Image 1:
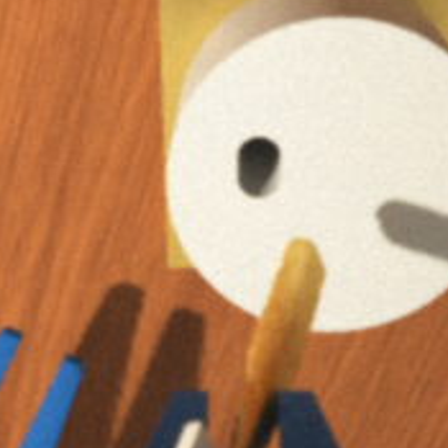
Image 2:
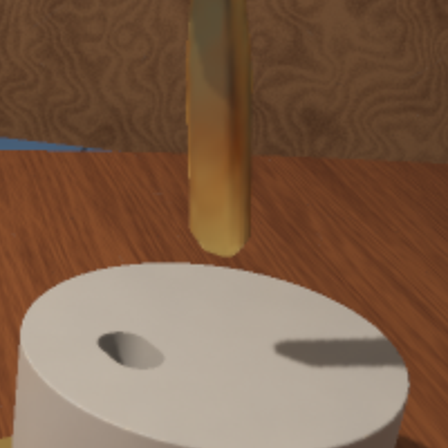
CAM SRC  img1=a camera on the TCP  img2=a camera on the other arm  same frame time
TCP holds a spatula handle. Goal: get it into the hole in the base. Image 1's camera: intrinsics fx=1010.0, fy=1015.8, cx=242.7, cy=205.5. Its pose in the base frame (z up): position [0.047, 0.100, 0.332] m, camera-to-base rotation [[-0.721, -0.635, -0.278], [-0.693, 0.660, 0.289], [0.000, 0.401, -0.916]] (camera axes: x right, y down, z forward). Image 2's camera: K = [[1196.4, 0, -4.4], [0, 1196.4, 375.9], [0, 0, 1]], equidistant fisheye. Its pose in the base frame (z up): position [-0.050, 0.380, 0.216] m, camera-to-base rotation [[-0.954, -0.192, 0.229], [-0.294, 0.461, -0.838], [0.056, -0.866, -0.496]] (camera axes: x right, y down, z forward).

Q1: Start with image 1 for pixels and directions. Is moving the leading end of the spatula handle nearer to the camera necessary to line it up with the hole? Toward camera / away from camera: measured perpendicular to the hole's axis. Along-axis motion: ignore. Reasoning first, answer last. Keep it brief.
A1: Image 1: leading end at (308, 252), hole at (259, 167)
Image 2: leading end at (219, 248), hole at (130, 350)
Let g be the gap along the axis, d the offset away from image 1's camera, and s the offset to the right in image 1
s ≈ 9.9 mm
In image 1 it looks 19.6 mm out along the axis: 0.37 g + 0.93 d - 0.05 s = 19.6
In image 2 it looks 22.0 mm out along the axis: 0.88 g - 0.35 d + 0.31 s = 22.0
Solving: g = 26.0 mm, d = 11.3 mm
=> yes
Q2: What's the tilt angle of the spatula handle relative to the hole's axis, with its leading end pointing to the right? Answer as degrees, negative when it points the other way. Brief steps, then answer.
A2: Leading end at (308, 252)
50 mm back along its center line: (266, 387)
If it were straight, that would be at (324, 375)
The difference has a component of 59.6 px to the left
At about 5.46 px/mm, that's 59.6 / 5.46 = 10.9 mm
Its rear end leans asin(10.9 / 50) = 13° that way, so its leading end points to the right
=> 13
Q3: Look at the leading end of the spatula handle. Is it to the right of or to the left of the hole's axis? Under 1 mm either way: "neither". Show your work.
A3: Leading end at (308, 252), hole at (259, 167)
Gap along the axis ≈ 25.9 mm
Pushed straight in, it lands at (302, 206)
Its miss has a component of 39.8 px to the right
Scale that way ≈ 4.02 px/mm
Offset = 39.8 / 4.02 = 9.9 mm
=> right
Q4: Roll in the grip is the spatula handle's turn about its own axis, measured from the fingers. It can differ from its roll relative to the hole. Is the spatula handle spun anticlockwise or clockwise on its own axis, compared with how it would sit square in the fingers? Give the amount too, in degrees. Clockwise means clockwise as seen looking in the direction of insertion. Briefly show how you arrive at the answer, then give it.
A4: Across its leading end, its midline runs from (299, 255) to (317, 250)
Square in the fingers, that would run from (298, 251) to (318, 253)
So it's rolled about 24° anticlockwise
=> 24° anticlockwise
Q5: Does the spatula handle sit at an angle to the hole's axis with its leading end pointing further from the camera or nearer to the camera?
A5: nearer
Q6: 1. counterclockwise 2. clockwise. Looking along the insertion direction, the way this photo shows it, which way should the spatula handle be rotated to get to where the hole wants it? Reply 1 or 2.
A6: 2
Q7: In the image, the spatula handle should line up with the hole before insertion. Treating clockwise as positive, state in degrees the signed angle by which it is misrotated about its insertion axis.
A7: -23°
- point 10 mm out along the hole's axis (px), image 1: (259, 183)
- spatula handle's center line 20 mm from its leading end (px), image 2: (220, 158)
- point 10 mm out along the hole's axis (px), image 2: (136, 306)
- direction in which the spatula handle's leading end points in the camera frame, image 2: [0.10, 0.77, 0.63]
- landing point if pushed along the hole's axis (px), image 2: (202, 363)
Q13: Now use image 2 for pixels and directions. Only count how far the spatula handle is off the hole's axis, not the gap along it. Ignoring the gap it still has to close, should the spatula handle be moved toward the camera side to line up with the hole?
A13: No
